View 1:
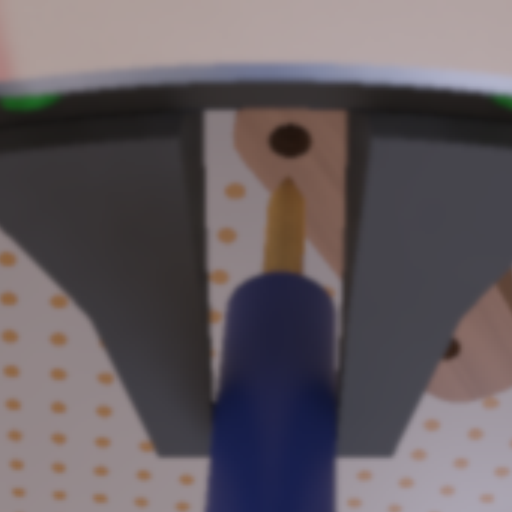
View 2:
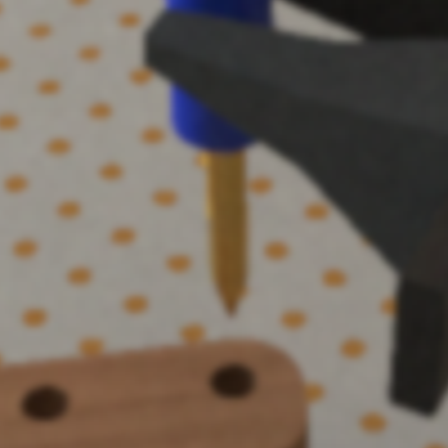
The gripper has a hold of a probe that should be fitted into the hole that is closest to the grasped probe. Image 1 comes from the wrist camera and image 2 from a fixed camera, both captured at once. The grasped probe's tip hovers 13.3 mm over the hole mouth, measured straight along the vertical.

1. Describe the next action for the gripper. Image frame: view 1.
It's lined up and straight, so push it straight in.
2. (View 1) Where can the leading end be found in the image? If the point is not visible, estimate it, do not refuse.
(288, 177)
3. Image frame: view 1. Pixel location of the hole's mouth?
(290, 141)
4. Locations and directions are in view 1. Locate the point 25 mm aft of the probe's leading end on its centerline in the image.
(283, 263)
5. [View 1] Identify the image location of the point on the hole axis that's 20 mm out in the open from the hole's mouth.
(287, 198)
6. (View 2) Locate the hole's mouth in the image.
(233, 381)
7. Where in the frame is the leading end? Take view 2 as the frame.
(231, 315)
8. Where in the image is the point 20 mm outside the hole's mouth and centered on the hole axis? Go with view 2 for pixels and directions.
(229, 281)
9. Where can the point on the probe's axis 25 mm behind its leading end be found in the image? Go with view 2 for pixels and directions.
(226, 184)
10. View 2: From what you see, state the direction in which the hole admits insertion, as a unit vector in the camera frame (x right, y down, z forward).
[0.00, 0.77, 0.64]
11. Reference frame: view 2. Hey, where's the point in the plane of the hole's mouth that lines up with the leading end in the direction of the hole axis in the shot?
(233, 381)
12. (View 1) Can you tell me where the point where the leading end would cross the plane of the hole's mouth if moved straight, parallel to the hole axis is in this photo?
(290, 140)
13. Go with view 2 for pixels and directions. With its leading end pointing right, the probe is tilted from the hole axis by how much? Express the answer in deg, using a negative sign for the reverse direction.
0
